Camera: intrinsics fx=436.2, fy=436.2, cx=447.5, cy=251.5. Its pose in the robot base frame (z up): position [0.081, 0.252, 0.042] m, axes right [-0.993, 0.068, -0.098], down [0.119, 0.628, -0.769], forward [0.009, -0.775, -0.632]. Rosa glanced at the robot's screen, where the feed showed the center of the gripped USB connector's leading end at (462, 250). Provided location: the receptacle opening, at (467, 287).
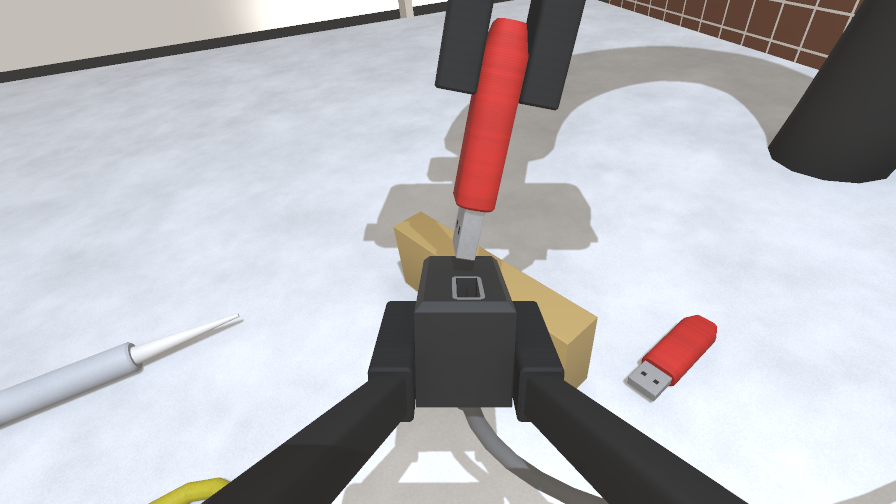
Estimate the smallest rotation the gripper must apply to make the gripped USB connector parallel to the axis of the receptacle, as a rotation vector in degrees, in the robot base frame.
[5, 9, 5]
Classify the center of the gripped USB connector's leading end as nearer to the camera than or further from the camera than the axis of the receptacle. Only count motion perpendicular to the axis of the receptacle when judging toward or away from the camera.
Further
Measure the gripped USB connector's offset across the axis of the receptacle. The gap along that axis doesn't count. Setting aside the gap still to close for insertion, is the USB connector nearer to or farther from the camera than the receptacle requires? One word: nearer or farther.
farther
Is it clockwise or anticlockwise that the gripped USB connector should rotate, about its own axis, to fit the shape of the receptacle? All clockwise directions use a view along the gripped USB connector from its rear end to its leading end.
Clockwise
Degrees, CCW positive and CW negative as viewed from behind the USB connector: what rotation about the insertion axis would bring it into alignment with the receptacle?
-3.7°
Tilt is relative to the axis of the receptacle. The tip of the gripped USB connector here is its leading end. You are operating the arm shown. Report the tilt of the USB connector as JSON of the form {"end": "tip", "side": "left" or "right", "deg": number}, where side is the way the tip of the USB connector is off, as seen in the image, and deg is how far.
{"end": "tip", "side": "left", "deg": 10.3}
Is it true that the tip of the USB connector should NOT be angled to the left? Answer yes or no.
yes
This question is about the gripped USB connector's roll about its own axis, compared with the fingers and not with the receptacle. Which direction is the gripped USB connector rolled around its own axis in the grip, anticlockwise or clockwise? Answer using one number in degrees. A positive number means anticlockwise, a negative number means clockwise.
0.0
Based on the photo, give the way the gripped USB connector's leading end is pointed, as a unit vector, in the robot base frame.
[0.29, 0.30, -0.91]
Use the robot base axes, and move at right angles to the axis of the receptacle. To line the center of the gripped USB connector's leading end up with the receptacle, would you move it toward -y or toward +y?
+y
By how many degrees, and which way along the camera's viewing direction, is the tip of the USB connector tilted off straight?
4.4° away from the camera
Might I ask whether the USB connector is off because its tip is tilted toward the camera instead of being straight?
No
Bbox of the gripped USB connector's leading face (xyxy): [452, 240, 474, 261]
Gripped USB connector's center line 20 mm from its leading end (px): (479, 168)
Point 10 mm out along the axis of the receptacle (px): (468, 242)
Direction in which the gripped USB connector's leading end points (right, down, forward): [-0.18, 0.92, 0.35]
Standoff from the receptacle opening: 5 mm
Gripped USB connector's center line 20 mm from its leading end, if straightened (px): (463, 166)
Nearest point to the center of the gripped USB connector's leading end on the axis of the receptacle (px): (467, 266)
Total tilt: 11.2°
